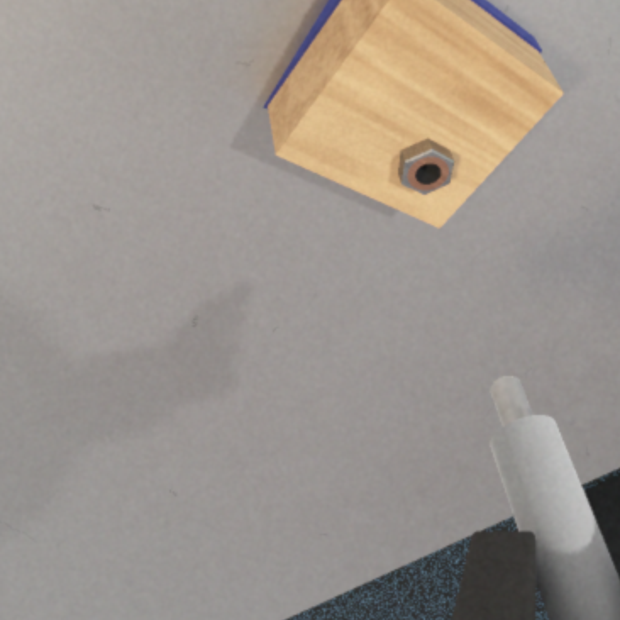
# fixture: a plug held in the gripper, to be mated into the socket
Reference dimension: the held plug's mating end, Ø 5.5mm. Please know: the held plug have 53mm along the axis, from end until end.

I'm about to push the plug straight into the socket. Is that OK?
Yes. It's lined up and straight, so guide it straight in.

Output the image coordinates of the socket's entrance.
(428, 173)

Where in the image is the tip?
(503, 382)

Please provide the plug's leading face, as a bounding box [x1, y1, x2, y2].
[493, 375, 514, 389]

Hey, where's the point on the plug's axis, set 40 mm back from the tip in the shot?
(587, 606)

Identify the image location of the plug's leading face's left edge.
(493, 386)

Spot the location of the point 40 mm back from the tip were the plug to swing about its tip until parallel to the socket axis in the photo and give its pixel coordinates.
(585, 607)

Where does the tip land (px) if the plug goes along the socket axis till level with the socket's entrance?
(428, 174)

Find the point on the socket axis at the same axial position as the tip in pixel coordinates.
(503, 381)
